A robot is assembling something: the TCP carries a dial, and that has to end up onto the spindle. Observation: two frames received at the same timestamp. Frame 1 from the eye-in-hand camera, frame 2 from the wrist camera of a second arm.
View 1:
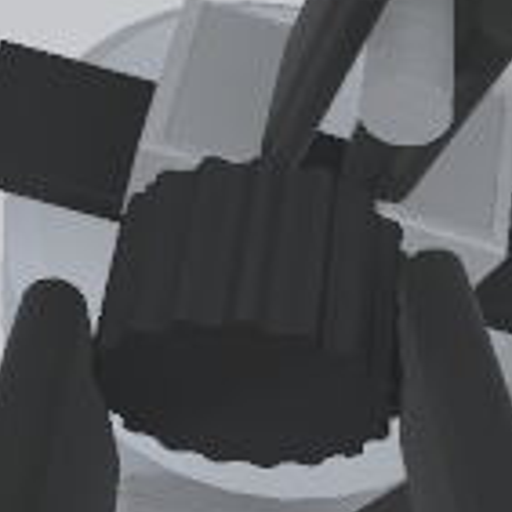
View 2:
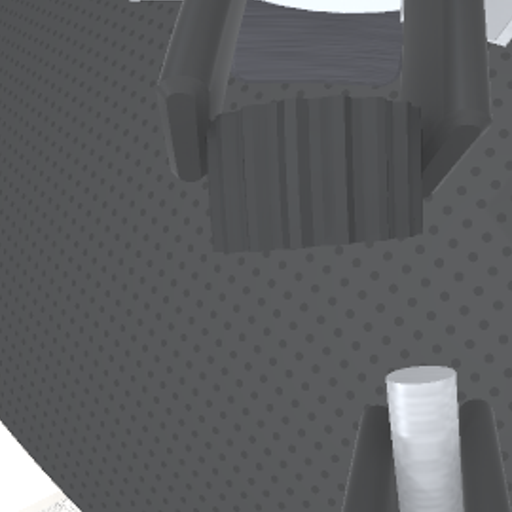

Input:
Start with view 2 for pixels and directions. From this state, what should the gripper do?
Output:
Swing the dial's back end 4.6 deg farther from the camera, pivoting on its leading end. Shift the dial 0.0099 m right and 0.0020 m farther from the camera. Then slide it straight on.
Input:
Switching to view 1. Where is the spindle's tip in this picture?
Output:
(405, 112)
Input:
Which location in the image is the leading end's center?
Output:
(262, 249)
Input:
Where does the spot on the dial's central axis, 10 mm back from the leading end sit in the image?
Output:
(247, 363)
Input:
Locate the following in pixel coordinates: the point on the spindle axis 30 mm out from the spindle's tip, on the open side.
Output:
(384, 410)
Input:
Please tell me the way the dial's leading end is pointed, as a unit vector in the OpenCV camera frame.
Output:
[0.07, -0.85, 0.53]
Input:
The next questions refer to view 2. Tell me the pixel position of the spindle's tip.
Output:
(420, 374)
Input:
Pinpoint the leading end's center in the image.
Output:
(318, 238)
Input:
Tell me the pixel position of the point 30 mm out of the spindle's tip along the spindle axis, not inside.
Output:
(403, 110)
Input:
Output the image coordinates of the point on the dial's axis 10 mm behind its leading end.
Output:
(314, 145)
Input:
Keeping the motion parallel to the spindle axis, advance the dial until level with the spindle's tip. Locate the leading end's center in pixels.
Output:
(333, 388)
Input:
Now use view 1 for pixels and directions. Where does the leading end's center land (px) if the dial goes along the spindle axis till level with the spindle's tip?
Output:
(289, 106)
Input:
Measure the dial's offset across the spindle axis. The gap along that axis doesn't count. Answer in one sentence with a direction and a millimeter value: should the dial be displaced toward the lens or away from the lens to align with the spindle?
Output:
It should be displaced 1.0 mm toward the lens.
